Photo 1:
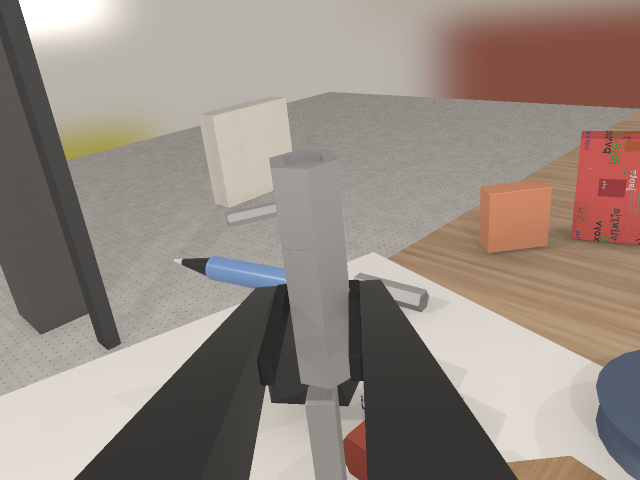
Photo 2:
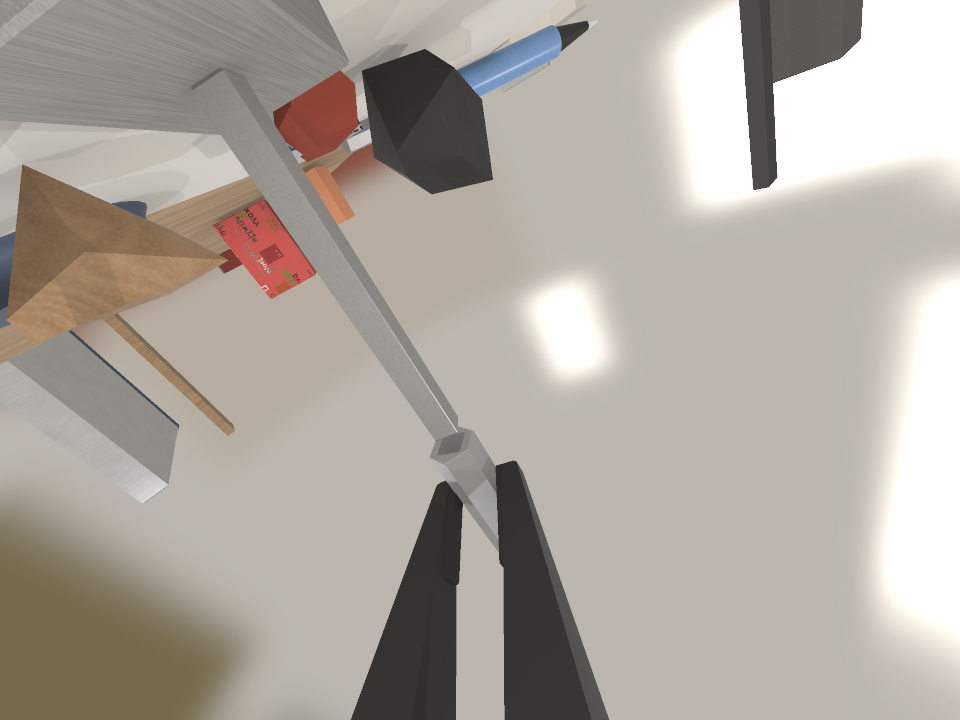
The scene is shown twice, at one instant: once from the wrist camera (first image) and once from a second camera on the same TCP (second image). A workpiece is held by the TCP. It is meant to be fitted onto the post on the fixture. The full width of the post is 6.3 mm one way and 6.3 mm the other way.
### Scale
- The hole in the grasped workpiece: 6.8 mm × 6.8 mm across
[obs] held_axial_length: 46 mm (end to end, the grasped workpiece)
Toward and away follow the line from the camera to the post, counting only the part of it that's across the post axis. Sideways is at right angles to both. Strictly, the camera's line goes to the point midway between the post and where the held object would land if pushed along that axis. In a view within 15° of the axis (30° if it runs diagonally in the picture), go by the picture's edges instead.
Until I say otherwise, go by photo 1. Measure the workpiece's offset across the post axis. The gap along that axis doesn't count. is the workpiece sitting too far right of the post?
yes
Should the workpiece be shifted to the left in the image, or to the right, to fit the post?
It should be shifted to the left.
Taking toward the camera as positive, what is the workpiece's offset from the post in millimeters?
-1 mm
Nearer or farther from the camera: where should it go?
nearer
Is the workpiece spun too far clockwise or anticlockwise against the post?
anticlockwise
